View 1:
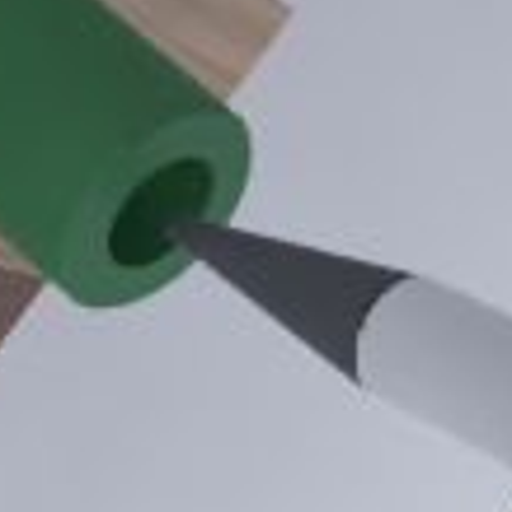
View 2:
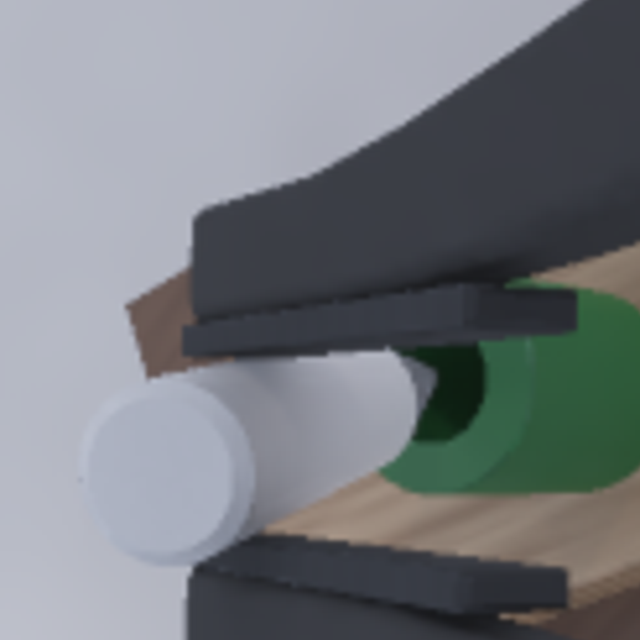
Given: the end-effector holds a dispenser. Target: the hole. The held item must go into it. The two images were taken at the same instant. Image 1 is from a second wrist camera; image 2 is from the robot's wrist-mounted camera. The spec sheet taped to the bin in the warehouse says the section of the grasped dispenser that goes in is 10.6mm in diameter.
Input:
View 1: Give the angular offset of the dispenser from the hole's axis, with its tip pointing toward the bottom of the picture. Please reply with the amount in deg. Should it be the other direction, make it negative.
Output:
11

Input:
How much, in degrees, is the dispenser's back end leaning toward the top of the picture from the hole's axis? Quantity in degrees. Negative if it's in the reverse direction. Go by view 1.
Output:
11

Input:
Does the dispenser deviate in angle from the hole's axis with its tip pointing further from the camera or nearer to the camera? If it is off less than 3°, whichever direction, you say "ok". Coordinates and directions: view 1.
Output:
further

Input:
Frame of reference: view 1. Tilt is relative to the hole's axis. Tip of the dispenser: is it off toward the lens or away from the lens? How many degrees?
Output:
Away from the lens, 18°
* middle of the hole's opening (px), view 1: (162, 213)
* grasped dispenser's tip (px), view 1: (173, 224)
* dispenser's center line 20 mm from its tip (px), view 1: (332, 303)
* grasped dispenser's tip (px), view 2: (425, 378)
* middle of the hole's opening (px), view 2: (432, 380)
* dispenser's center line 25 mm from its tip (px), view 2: (360, 402)
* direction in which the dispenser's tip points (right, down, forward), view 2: [0.31, -0.16, 0.94]
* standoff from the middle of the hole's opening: 2 mm
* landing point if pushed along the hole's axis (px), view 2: (434, 379)
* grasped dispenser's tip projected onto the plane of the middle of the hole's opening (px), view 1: (160, 213)

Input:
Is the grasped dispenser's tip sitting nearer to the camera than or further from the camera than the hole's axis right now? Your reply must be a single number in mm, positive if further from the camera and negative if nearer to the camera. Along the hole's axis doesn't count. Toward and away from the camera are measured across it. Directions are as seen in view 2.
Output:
0
